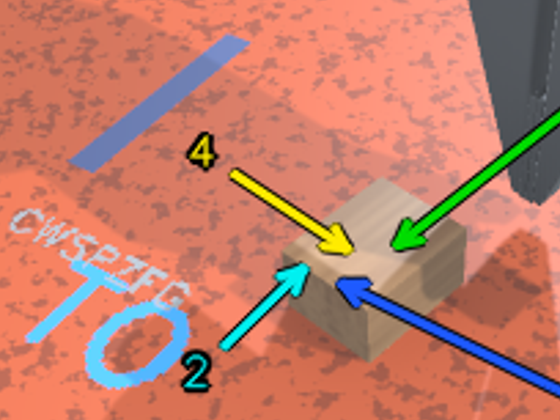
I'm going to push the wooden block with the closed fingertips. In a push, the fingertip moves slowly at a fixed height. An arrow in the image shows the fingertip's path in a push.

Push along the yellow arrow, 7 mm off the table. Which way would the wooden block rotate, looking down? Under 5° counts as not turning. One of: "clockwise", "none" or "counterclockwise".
none
